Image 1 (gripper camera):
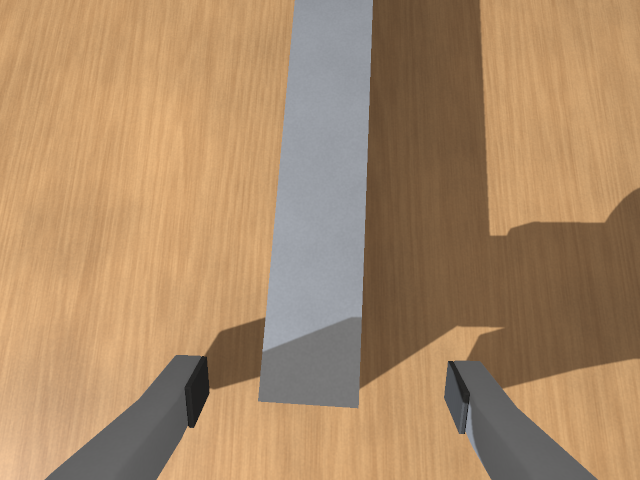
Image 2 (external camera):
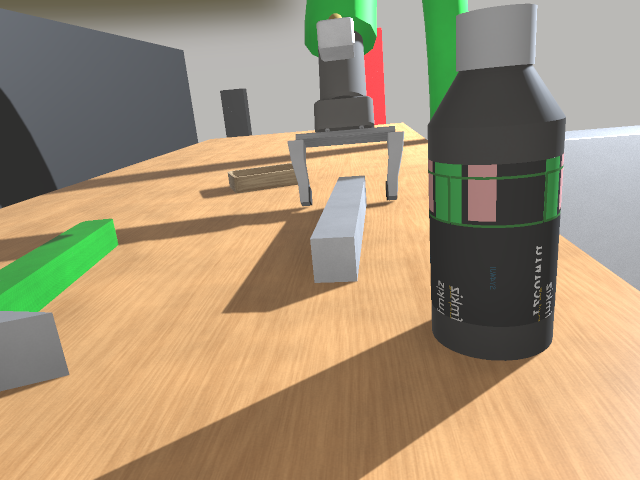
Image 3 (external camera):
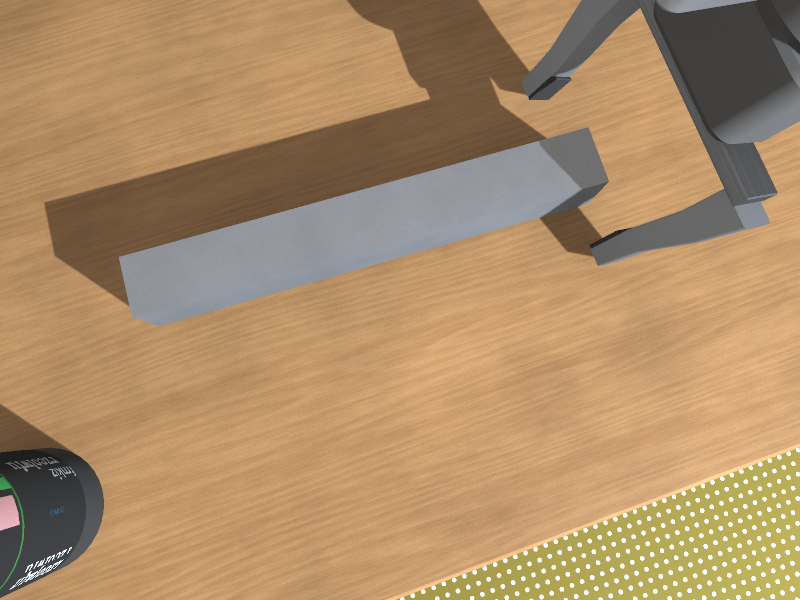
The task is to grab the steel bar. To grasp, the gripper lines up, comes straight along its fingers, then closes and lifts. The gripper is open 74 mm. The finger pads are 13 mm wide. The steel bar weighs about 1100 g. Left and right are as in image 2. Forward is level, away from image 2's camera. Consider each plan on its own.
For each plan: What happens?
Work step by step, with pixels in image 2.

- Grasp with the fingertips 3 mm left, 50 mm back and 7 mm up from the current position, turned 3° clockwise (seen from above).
Open fingertips: (307, 208) and (390, 203)
Their height above the table: 11 mm
Way in: clear.
The fingers overlap it by 23 mm from their tips.
Width at the pads: 25 mm
Once gripped, the pads press on it head-on.
Weight: about 1100 g
Center of mass: (345, 216)
That's more twist than the pads can resist.
Answer: It swings in the fingers, since they grip too far from its center of mass.

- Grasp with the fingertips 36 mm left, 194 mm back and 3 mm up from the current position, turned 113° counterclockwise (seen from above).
Open fingertips: (290, 253) and (327, 292)
Their height above the table: 8 mm
Way in: clear.
The fingers overlap it by 4 mm from their tips.
They meet a corner or a slope.
That's too steep for friction to hold.
Answer: It slips out as the fingers close.
